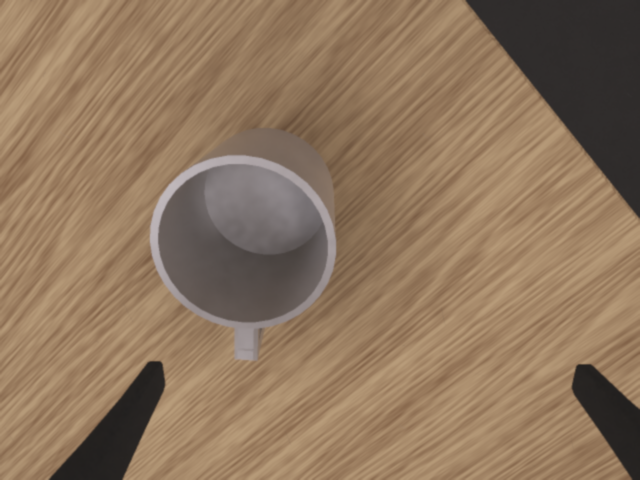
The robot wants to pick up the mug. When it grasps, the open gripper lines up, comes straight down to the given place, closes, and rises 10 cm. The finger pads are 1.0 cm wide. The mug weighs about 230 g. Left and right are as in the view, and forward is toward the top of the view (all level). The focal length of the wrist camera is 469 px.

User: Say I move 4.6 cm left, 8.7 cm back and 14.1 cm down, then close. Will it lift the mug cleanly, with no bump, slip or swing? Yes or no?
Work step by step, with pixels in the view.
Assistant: Open fingertips: [181, 348] and [351, 349]
Their height above the table: 4.2 cm
Way in: clear.
Between the pads: nothing. They close 0.9 cm to the side of it.
Answer: No

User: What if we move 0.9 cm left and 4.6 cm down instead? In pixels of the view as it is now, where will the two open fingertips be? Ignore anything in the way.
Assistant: [182, 290] and [480, 291]

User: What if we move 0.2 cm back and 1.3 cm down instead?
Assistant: [180, 350] and [549, 352]

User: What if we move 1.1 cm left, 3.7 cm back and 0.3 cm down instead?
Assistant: [144, 474] and [503, 478]

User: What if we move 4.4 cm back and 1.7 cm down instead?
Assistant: [197, 455] and [520, 458]

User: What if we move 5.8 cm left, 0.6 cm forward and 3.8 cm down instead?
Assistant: [21, 282] and [336, 284]

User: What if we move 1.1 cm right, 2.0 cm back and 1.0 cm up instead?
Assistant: [206, 467] and [625, 471]
